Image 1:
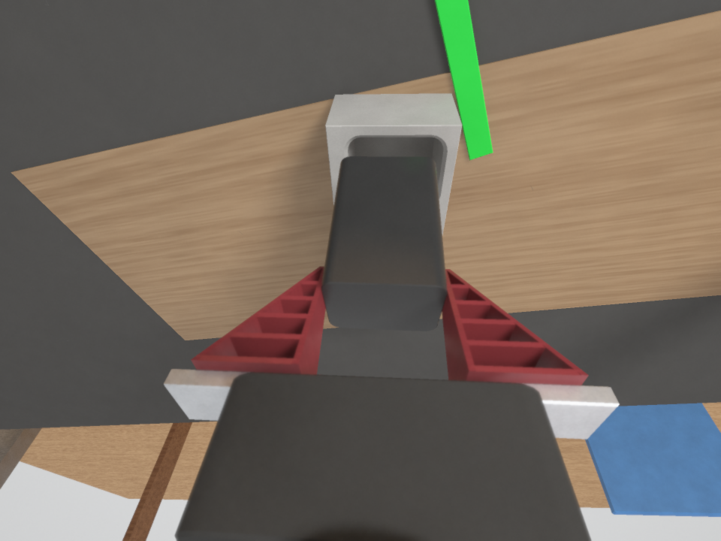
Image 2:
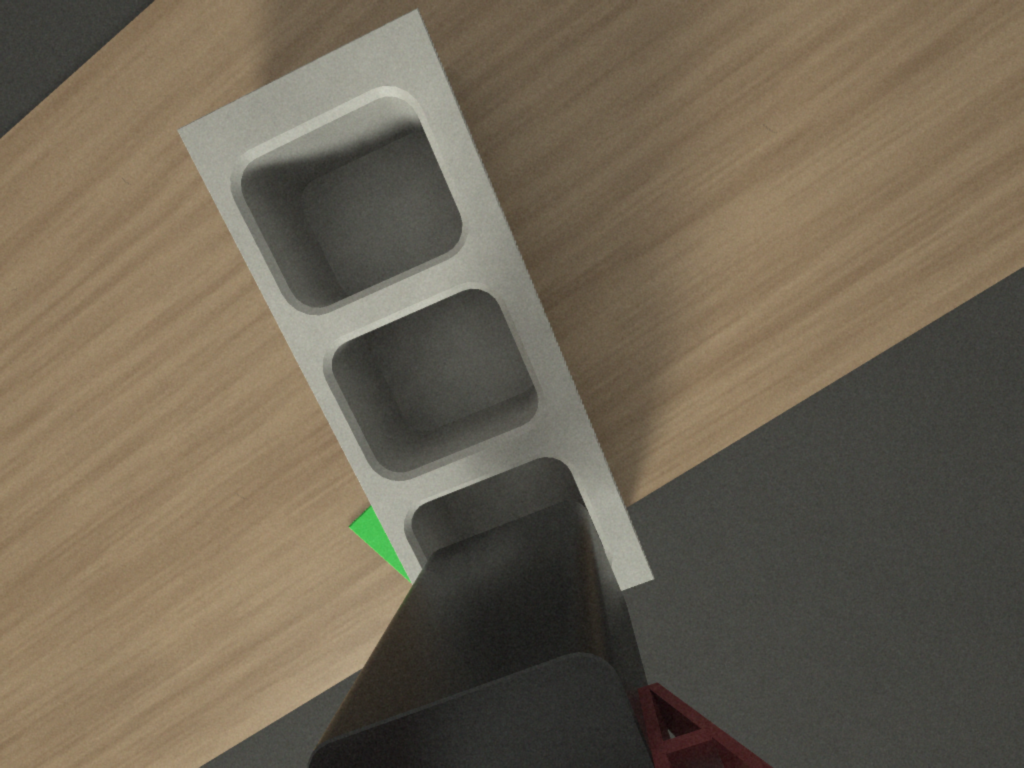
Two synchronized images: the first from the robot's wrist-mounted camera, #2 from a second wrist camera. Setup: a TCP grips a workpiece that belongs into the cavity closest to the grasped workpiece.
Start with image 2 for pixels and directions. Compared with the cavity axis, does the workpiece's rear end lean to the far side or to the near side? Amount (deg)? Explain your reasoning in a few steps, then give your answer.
Tip at [526, 588]
50 mm back along its center line: [511, 702]
If it were straight, that would be at [525, 738]
The difference has a component of 32.3 px to the near side
At about 4.38 px/mm, that's 32.3 / 4.38 = 7.4 mm
Its rear end leans asin(7.4 / 50) = 9° that way, so its tip points to the far side
Answer: near side, 9 degrees
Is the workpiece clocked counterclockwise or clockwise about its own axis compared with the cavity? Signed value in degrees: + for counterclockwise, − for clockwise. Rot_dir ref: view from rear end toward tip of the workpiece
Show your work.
Across its tip, its midline runs from [447, 617] to [607, 557]
Matched to the cavity, that would run from [447, 617] to [607, 557]
So it's rolled about 0°
Answer: 0
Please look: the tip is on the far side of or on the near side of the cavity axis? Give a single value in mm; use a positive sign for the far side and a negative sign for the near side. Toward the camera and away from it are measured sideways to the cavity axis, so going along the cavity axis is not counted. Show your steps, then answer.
Image 2: tip at [526, 588], cavity at [508, 543]
Image 1: tip at [387, 186], cavity at [394, 174]
Let g be the gap along the axis, d the offset away from image 2's camera, and s the offset to the right in image 2
s ≈ 5.7 mm
In image 2 it looks 11.7 mm out along the axis: 0.48 g + 0.88 d - 0.03 s = 11.7
In image 1 it looks 5.9 mm out along the axis: 0.5 g - 0.77 d - 0.4 s = 5.9
Solving: g = 20.2 mm, d = 2.5 mm
Answer: 2.5
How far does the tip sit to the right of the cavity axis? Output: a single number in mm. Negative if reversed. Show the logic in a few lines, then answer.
Tip at [526, 588], cavity at [508, 543]
Gap along the axis ≈ 20.0 mm
Pushed straight in, it lands at [526, 551]
Its miss has a component of 18.0 px right
Scale that way ≈ 3.16 px/mm
Offset = 18.0 / 3.16 = 5.7 mm
Answer: 5.7
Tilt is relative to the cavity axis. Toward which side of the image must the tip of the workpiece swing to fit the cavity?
Left
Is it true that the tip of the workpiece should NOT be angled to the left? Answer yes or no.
no
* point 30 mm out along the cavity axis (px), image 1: [394, 204]
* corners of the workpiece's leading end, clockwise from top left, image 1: [339, 155], [437, 156], [428, 212], [345, 210]
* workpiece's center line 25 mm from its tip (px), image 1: [385, 219]
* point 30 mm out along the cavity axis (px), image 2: [504, 600]
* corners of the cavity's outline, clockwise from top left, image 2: [401, 514], [561, 451], [614, 572], [459, 628]
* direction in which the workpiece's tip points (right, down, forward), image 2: [0.08, -0.07, 0.99]
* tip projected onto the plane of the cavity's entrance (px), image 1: [387, 167]
